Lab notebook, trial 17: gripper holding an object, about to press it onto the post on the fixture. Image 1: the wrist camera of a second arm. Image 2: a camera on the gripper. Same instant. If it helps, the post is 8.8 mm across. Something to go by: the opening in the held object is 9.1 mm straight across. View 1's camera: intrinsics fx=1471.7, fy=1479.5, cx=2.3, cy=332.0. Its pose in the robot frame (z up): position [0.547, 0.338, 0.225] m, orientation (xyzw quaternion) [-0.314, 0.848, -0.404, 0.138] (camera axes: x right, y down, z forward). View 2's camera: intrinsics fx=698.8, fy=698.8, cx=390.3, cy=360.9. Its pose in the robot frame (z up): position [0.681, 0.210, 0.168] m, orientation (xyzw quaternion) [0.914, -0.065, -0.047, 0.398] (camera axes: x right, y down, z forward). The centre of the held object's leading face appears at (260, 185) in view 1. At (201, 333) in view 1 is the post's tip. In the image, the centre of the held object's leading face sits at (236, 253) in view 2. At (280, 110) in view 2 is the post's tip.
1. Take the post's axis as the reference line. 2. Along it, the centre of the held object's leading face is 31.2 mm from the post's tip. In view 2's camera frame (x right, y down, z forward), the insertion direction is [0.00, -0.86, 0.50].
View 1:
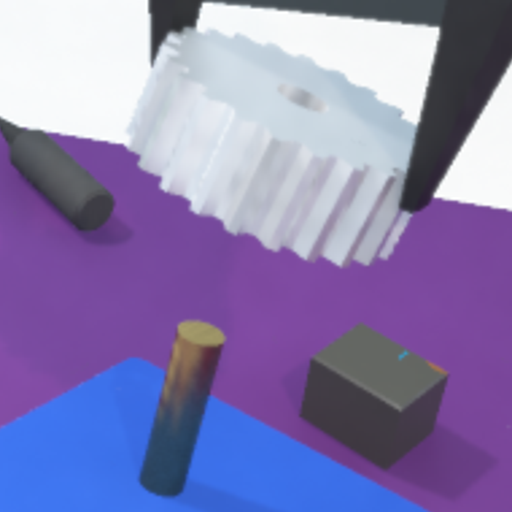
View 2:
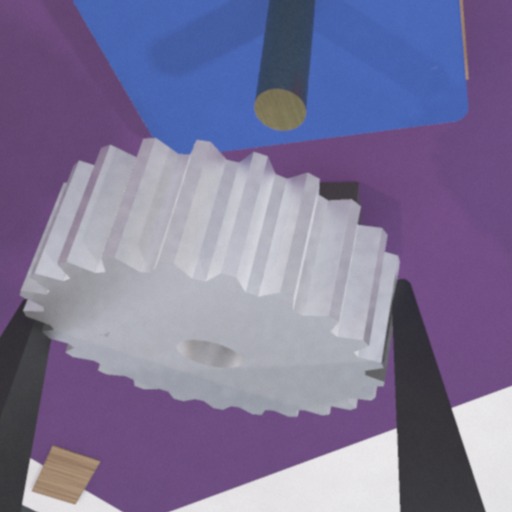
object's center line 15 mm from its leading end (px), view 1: (298, 106)
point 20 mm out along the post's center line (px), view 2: (270, 198)
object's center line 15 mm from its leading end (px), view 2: (212, 344)
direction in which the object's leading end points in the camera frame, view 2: [0.14, -0.91, 0.40]
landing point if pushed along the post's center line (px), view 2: (256, 109)
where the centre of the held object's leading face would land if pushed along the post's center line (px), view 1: (217, 343)

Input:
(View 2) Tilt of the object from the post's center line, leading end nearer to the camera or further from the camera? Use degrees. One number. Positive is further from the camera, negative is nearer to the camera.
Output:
-8

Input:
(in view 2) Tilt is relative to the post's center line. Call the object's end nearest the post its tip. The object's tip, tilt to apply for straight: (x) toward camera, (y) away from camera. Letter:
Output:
y

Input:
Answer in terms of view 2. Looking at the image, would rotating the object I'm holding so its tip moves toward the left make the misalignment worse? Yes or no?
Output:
No
